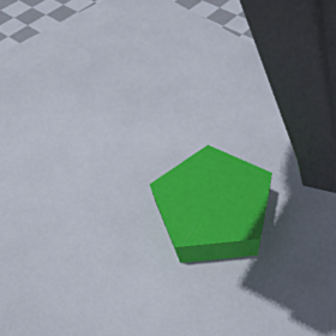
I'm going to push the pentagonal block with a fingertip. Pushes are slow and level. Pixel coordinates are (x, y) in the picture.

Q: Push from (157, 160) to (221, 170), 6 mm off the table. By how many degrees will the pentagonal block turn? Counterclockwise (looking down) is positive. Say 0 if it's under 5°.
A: -29

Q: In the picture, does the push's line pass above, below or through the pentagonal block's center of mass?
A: Above it

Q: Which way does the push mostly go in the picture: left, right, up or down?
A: right
